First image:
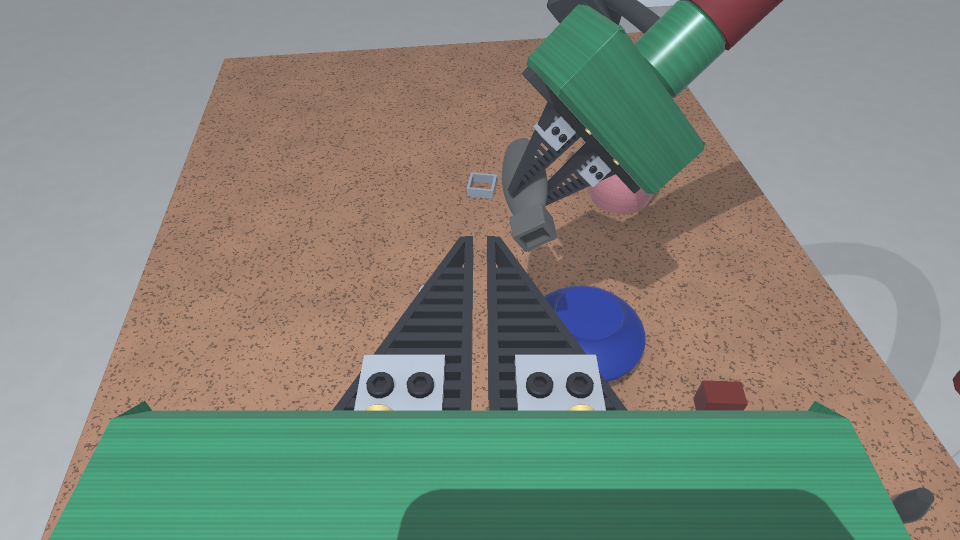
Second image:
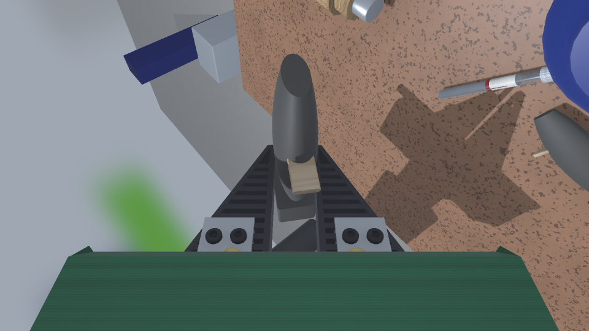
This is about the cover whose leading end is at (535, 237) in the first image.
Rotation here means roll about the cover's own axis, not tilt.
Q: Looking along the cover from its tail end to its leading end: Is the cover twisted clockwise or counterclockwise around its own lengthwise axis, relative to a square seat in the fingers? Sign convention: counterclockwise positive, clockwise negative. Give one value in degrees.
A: 9
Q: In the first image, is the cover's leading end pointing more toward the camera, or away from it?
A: toward
